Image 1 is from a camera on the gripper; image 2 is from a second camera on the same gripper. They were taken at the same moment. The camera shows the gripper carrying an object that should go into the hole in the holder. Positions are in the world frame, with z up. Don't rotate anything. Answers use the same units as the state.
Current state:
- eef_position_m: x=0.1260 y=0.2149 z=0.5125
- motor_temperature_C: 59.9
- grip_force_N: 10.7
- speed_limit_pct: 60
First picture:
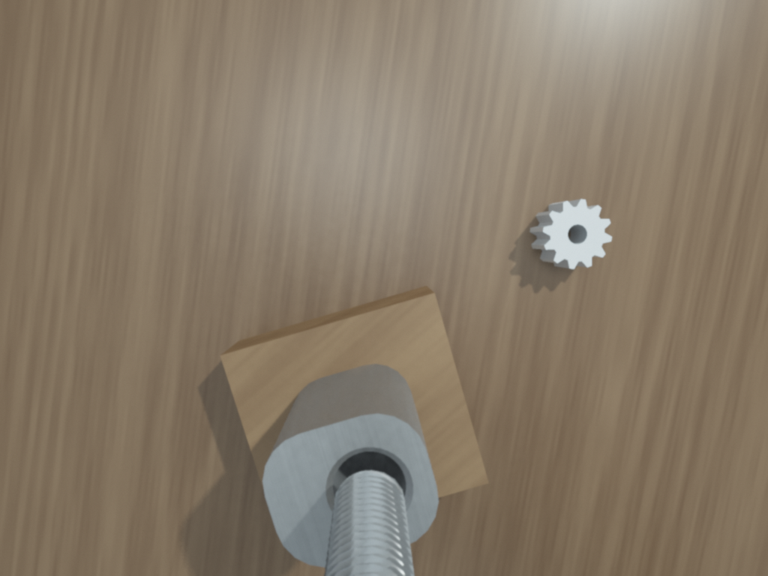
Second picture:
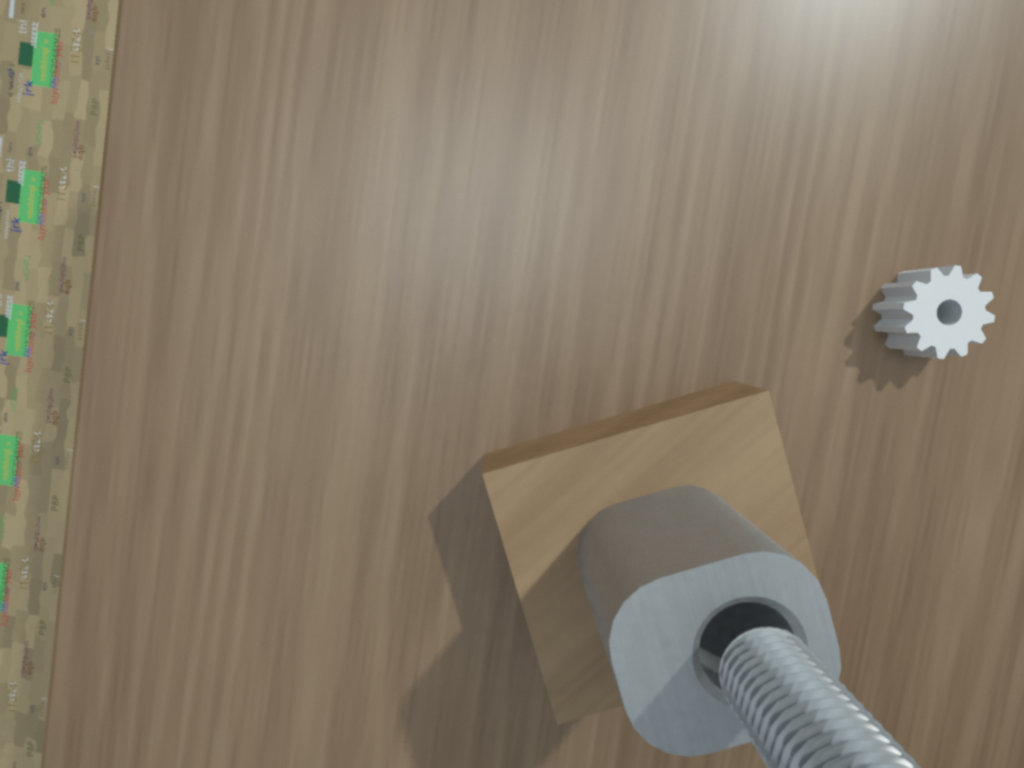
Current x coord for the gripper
0.1260

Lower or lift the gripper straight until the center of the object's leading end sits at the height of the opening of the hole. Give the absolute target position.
x=0.1260 y=0.2149 z=0.5054

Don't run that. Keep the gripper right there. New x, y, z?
x=0.1260 y=0.2149 z=0.5125

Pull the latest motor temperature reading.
59.9 C
